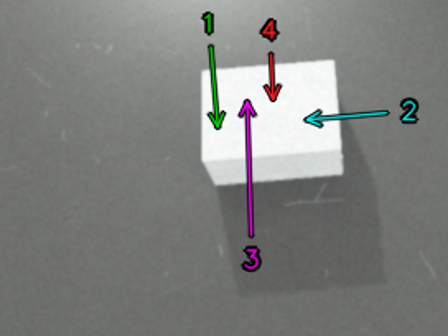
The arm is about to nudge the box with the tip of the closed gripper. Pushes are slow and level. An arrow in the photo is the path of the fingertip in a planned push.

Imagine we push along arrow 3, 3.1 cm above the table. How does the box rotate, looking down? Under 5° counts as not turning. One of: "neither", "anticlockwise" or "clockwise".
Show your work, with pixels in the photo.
The push goes from [251, 235] to [247, 101].
In the photo, it goes mostly up.
The center of mass is at [273, 123]. Projected to the push's height, it's at [271, 116].
The push's line passes left of the center of mass.
Pushing up, left of the center of mass, turns it clockwise.
Answer: clockwise
